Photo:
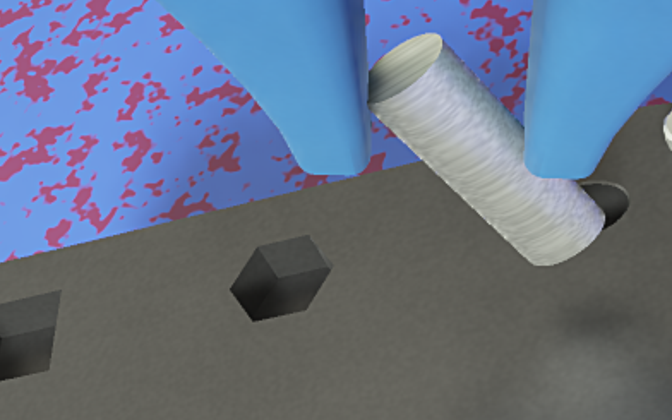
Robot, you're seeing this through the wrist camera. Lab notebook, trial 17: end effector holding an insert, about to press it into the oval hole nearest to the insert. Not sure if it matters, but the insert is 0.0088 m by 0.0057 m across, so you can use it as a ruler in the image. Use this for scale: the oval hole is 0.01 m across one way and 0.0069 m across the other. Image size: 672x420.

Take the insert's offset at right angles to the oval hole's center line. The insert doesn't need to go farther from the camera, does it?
Yes, it does.
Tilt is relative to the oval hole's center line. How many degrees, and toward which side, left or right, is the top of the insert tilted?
19 degrees, left
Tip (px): (565, 236)
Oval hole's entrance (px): (580, 209)
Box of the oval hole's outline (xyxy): [533, 182, 627, 237]
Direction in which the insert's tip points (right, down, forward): [0.58, 0.41, 0.70]
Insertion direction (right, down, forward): [0.28, 0.49, 0.83]
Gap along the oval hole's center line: 7.2 mm
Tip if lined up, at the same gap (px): (563, 160)
